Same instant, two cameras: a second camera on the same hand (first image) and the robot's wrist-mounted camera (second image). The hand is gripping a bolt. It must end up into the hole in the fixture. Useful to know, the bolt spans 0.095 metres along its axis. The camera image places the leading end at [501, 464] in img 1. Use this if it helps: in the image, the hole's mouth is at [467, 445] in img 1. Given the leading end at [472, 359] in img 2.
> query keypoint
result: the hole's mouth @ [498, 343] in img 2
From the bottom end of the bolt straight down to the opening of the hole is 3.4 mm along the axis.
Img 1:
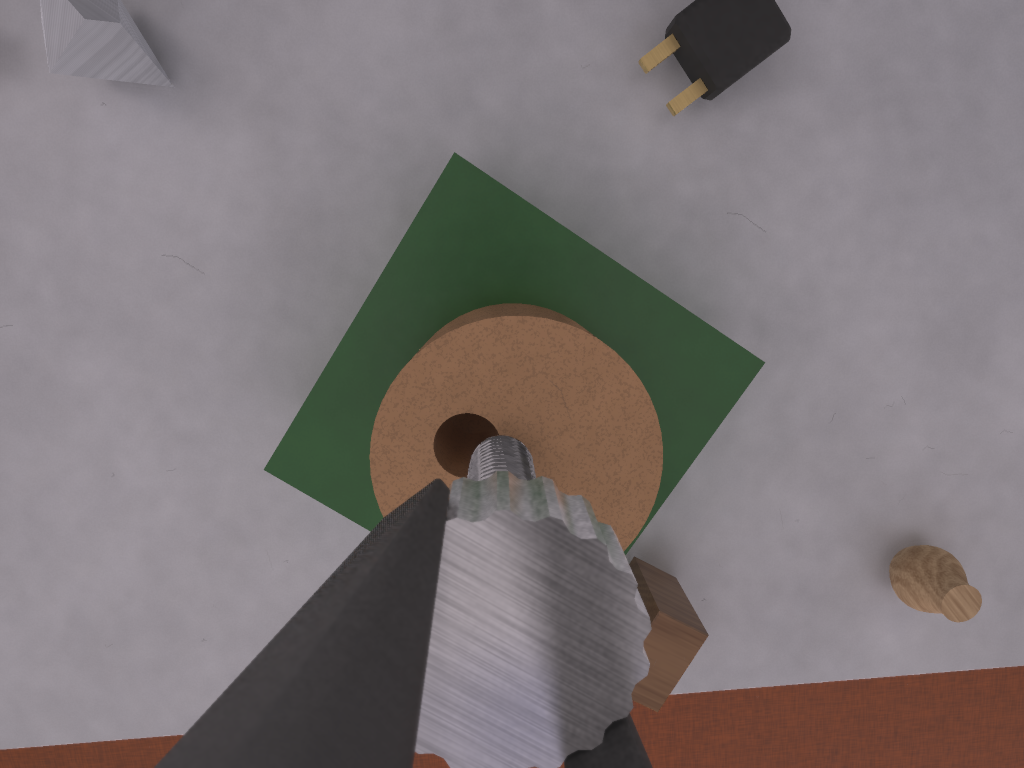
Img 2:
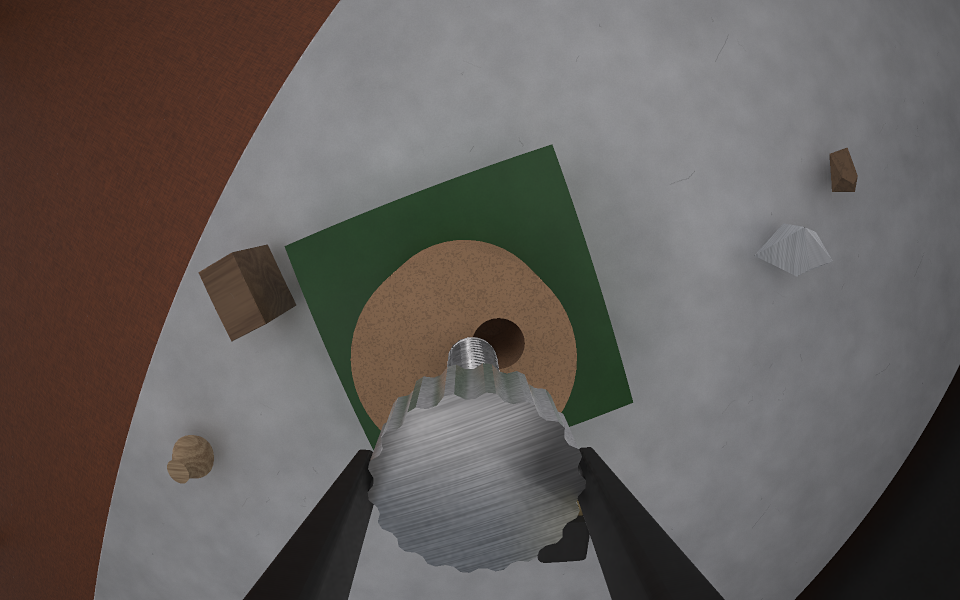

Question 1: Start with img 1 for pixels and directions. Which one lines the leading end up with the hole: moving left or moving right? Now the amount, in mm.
11.1 mm left
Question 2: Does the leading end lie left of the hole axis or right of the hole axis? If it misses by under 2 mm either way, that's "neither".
Right
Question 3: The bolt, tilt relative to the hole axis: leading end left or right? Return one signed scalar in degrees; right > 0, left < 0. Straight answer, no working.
0
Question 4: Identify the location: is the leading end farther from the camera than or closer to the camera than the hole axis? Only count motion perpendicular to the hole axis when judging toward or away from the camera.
Farther
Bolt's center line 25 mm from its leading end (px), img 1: [502, 493]
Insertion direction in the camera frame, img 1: [-0.02, -0.19, 0.98]
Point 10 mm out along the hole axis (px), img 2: [499, 351]
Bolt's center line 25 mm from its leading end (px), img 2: [473, 381]
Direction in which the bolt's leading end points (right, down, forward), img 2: [-0.02, -0.19, 0.98]
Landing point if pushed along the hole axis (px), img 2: [472, 357]
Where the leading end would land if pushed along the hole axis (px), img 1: [501, 460]
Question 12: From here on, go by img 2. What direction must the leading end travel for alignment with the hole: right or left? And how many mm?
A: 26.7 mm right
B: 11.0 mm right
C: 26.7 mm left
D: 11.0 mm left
B
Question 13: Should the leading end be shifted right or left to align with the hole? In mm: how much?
11.0 mm right
